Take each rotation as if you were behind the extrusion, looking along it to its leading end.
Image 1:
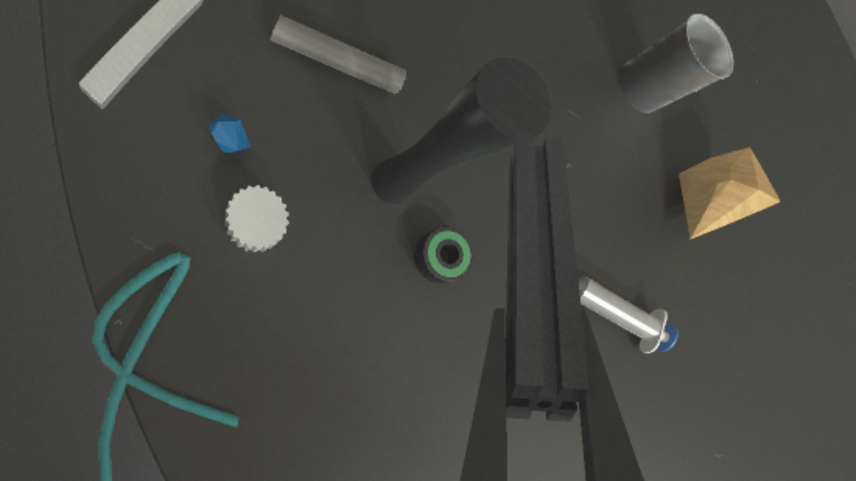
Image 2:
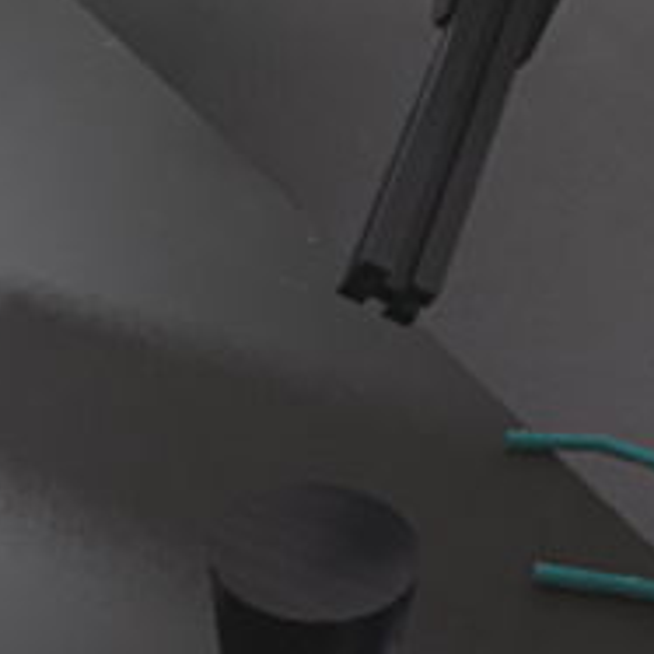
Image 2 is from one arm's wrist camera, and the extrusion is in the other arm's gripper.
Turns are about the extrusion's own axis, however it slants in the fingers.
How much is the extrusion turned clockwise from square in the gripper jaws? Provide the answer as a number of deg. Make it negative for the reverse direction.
9
